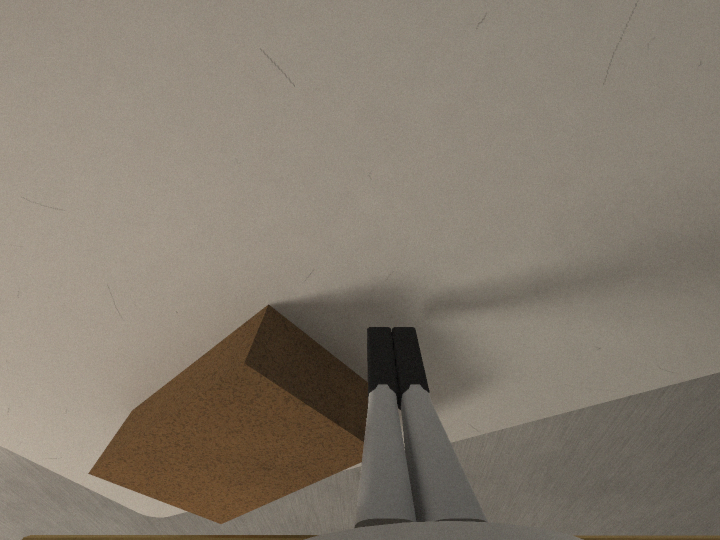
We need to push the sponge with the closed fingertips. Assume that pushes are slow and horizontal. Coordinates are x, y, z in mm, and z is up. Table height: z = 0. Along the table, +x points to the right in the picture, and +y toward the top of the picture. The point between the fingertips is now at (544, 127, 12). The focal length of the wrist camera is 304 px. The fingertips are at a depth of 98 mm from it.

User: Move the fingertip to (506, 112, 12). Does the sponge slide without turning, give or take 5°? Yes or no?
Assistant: No
